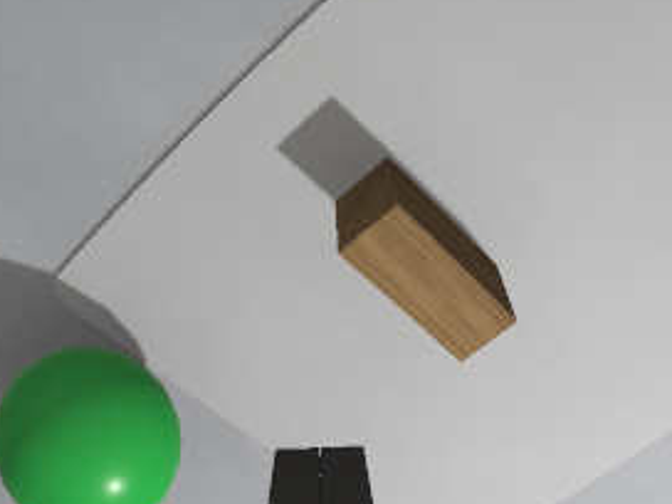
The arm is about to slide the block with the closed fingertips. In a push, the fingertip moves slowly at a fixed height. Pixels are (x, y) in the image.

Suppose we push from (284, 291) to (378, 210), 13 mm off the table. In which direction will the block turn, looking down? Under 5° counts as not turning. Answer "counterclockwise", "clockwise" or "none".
clockwise
